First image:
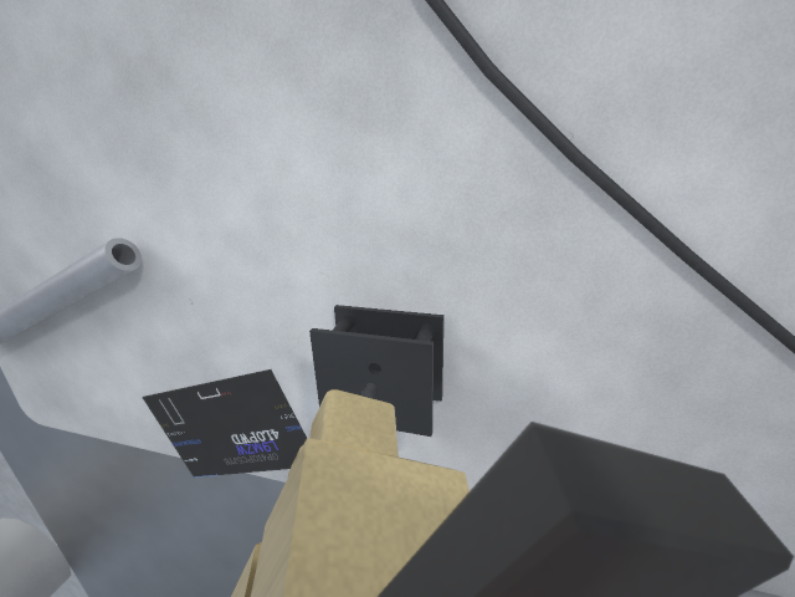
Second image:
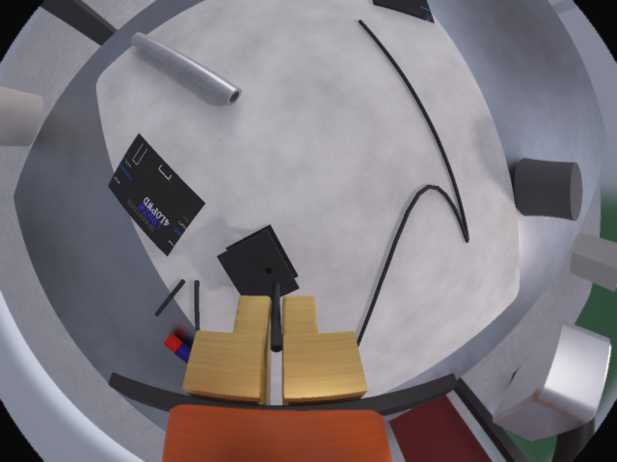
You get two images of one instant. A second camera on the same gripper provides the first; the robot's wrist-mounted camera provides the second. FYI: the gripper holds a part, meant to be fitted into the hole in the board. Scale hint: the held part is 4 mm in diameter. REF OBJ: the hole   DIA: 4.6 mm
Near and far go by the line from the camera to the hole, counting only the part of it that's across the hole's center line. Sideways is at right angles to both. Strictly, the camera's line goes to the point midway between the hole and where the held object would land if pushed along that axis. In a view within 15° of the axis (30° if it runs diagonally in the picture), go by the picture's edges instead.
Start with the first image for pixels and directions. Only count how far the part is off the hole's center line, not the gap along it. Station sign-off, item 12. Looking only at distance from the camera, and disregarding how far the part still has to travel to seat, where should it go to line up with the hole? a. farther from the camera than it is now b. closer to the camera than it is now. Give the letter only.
a

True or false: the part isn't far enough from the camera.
True

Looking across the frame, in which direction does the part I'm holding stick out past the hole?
To the right.
